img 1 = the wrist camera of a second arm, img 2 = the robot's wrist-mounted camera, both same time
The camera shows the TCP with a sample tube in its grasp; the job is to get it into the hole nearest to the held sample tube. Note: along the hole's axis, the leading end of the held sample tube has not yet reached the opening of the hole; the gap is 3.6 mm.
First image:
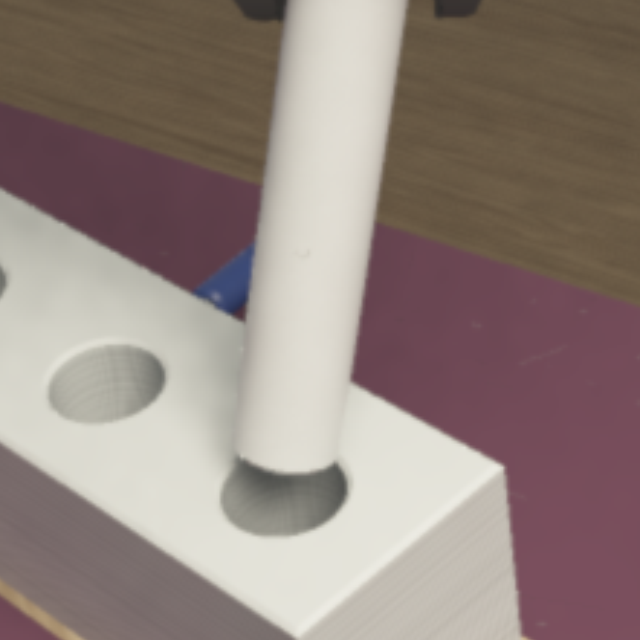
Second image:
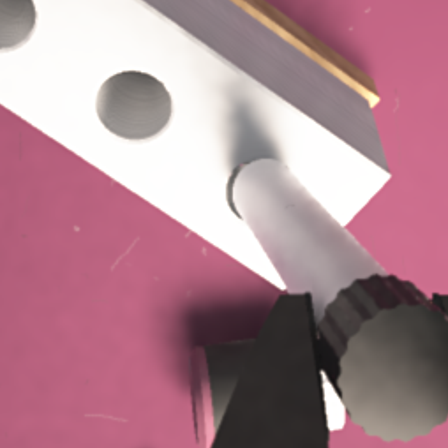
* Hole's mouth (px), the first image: x=282, y=487
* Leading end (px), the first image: x=284, y=450
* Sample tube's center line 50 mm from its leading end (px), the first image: x=329, y=126
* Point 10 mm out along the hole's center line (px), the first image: x=273, y=436
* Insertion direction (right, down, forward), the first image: [0.19, 0.75, 0.64]
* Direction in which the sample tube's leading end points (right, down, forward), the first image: [-0.07, 0.89, 0.46]
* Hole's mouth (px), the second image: x=262, y=195
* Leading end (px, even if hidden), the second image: x=263, y=190
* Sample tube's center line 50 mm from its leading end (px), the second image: x=327, y=272
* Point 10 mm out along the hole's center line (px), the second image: x=263, y=220
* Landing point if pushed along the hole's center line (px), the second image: x=263, y=181
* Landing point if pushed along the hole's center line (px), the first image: x=287, y=469
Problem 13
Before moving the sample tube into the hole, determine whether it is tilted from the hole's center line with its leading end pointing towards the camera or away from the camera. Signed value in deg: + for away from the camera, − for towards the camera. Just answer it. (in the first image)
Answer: -13
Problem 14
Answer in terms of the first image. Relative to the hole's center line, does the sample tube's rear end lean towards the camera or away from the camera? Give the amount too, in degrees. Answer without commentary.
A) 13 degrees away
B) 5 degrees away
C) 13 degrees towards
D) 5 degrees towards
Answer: A
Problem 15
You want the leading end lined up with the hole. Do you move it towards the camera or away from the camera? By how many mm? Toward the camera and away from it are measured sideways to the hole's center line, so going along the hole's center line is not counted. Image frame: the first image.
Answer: Towards, 4 mm
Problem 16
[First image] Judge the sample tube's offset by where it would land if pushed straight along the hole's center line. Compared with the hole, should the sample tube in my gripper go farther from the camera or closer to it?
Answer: It should go closer to the camera.
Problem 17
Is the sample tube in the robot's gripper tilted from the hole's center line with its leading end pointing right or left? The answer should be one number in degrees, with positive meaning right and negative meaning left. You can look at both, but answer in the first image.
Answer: -16
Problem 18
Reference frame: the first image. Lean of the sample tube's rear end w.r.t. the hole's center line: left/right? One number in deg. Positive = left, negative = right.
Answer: -16
